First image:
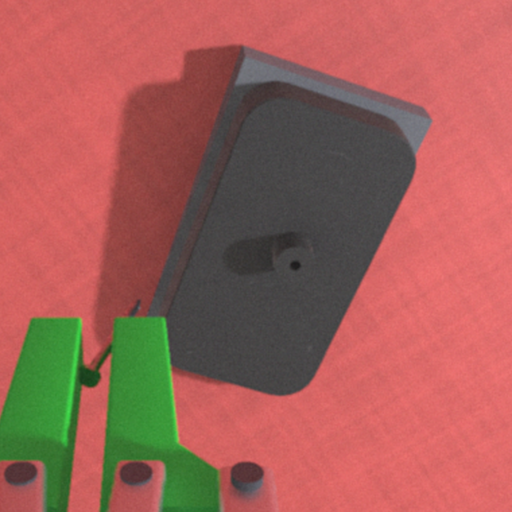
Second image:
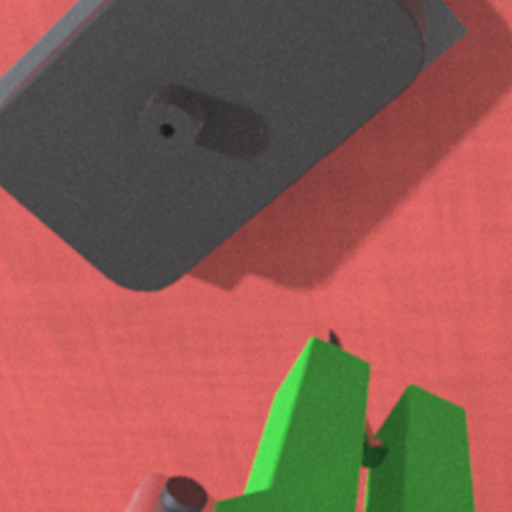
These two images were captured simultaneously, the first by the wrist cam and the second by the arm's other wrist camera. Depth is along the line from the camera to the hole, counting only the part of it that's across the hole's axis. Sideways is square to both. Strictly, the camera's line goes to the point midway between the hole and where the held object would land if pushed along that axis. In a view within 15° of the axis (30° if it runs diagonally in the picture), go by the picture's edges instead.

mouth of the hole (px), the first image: [295, 265]
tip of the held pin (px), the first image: [140, 298]
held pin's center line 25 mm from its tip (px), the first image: [91, 371]
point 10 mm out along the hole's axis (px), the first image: [300, 288]
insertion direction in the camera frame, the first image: [0.00, -0.52, 0.85]
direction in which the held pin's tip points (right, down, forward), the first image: [0.31, -0.53, 0.79]
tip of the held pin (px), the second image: [330, 329]
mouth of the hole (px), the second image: [166, 130]
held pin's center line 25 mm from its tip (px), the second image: [370, 447]
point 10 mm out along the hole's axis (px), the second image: [153, 159]
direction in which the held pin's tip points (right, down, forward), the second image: [-0.27, -0.65, 0.71]
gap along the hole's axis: 23 mm
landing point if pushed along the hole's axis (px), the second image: [344, 252]
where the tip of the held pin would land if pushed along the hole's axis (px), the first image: [142, 245]
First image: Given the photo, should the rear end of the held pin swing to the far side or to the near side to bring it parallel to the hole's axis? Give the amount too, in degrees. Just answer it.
0°
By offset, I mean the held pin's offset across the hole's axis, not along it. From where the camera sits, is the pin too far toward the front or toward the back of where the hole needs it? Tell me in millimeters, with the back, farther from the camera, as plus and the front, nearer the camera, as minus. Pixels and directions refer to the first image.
-9 mm
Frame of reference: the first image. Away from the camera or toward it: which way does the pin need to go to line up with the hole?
away
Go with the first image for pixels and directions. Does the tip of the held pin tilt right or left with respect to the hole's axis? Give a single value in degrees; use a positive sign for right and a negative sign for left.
+18
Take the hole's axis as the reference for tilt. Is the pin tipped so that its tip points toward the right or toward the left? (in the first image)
Its tip points toward the right.
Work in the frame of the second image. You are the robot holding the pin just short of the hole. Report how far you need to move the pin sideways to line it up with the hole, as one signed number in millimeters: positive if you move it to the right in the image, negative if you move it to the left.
-31 mm
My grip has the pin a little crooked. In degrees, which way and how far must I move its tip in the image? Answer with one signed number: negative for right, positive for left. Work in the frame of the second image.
-18°
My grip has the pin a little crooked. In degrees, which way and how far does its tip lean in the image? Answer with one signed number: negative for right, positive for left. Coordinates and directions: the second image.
18°
